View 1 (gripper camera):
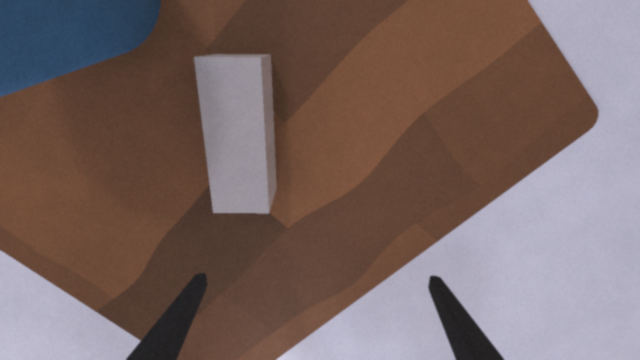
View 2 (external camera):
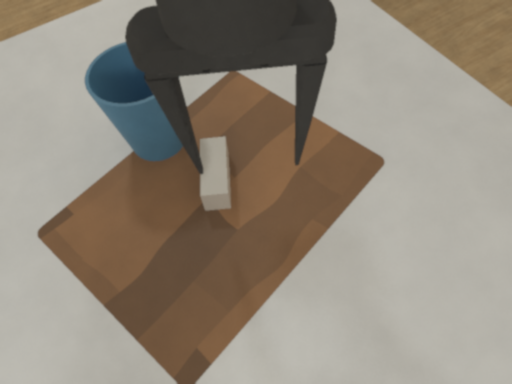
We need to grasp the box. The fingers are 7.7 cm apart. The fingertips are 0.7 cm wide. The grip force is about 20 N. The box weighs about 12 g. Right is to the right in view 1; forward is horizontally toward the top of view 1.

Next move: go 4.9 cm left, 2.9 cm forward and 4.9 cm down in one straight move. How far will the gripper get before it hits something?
All the way
